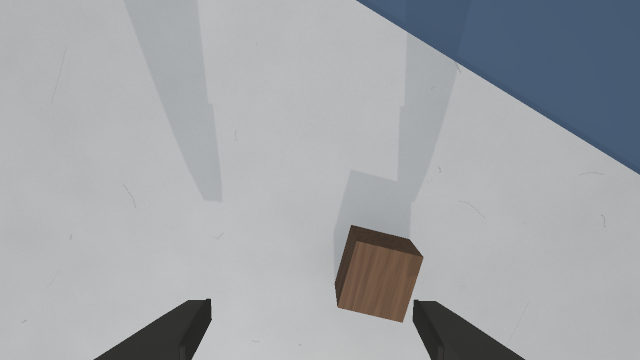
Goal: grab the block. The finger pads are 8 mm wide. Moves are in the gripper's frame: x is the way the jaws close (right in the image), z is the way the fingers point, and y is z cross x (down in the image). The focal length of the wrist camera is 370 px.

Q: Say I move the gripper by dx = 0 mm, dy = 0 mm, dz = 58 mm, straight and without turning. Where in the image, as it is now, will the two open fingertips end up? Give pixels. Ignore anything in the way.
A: [245, 246] and [381, 247]

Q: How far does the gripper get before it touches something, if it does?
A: About 10 mm
